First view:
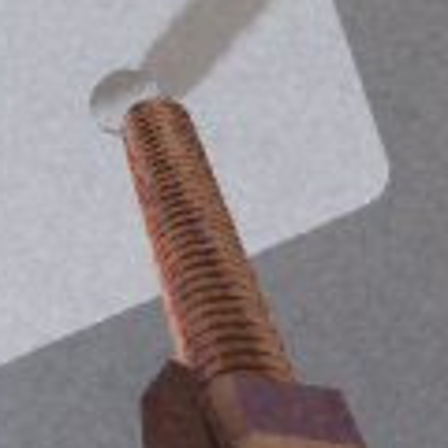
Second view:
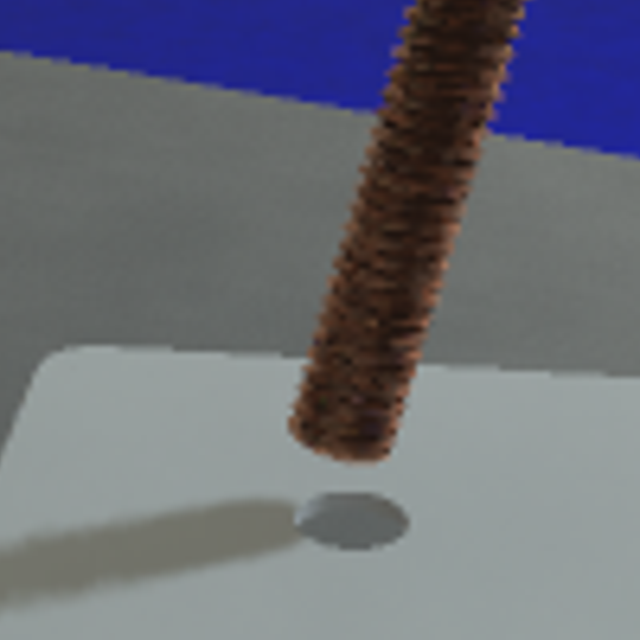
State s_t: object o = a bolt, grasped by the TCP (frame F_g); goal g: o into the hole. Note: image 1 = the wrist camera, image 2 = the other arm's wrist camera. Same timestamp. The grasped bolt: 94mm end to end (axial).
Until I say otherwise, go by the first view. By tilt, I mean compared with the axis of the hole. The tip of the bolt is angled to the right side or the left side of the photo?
It is angled to the right side.

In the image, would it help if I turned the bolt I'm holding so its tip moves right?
No

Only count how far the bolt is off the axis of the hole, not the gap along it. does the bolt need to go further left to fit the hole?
yes

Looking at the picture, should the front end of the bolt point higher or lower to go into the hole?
lower
